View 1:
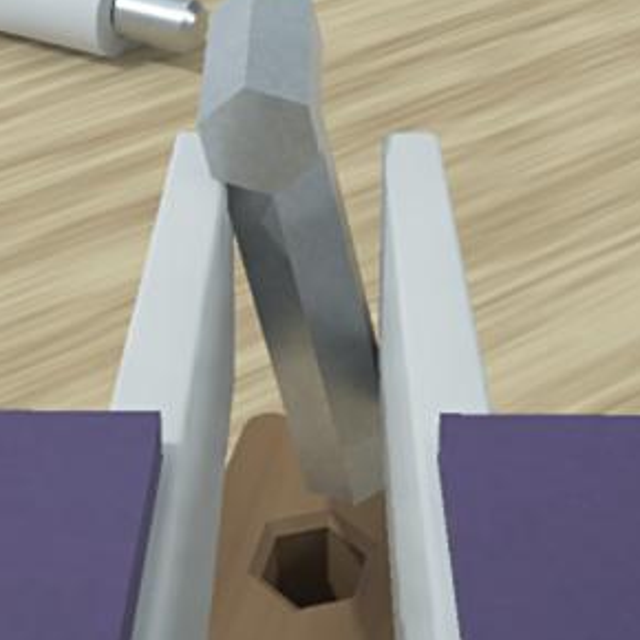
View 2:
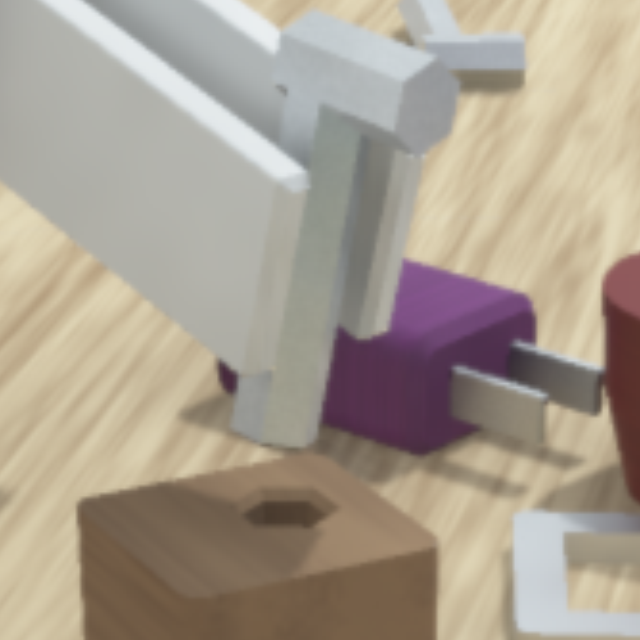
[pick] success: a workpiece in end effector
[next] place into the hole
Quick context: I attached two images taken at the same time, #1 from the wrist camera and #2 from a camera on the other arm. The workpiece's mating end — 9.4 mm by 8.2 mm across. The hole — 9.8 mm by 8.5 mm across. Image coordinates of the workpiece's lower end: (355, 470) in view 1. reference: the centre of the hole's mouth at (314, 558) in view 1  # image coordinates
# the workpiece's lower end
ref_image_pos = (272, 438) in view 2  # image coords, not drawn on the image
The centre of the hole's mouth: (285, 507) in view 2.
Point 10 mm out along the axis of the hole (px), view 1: (314, 479)
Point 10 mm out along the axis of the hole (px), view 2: (284, 417)
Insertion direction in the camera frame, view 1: [-0.01, 0.81, 0.58]
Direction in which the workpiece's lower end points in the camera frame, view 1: [0.20, 0.83, 0.53]
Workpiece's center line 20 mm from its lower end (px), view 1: (308, 288)
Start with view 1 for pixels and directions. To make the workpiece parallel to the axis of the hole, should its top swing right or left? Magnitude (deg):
12 degrees right
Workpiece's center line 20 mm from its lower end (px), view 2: (306, 245)
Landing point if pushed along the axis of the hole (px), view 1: (353, 541)
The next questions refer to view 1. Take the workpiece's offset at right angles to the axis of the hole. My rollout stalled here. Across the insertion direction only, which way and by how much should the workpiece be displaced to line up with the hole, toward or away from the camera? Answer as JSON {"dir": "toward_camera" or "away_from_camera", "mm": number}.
{"dir": "toward_camera", "mm": 2.0}
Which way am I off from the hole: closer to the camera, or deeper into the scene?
Deeper into the scene.
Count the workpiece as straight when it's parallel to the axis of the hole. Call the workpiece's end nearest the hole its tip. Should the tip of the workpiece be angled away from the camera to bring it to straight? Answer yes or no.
yes
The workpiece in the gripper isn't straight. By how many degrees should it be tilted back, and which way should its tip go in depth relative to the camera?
3°, tip away from the camera
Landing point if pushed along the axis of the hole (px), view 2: (273, 521)
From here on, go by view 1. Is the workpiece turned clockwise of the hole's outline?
No.
